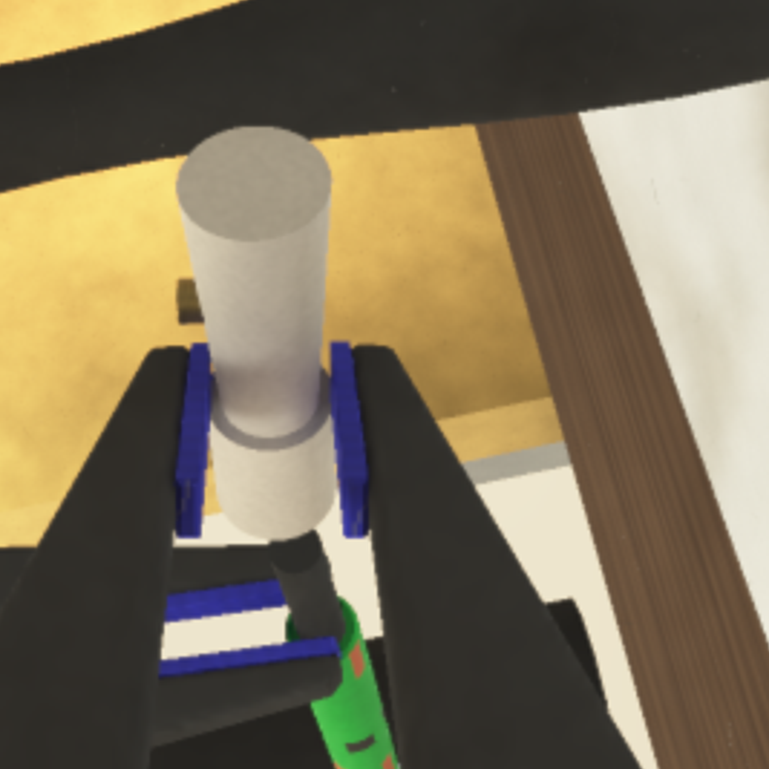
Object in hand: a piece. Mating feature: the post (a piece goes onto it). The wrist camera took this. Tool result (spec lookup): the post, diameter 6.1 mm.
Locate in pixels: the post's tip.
x=294, y=547
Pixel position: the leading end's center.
x=276, y=488
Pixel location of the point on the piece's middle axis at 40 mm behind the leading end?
x=256, y=217
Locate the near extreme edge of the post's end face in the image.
x=303, y=572
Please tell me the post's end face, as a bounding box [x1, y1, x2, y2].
[267, 521, 322, 573]
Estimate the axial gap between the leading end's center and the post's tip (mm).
25 mm
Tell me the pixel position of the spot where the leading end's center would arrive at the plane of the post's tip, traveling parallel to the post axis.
x=306, y=580
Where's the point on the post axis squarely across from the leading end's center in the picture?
x=263, y=452
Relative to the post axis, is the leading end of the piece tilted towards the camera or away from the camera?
Towards
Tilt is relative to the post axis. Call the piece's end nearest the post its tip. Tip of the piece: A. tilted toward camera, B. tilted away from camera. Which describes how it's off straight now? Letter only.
A
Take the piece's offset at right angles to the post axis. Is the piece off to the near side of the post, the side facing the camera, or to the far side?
near
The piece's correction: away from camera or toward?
Away from the camera.
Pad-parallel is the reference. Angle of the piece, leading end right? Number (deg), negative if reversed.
2
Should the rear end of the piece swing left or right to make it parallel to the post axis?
Left
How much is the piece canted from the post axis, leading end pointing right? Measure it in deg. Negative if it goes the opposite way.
-8
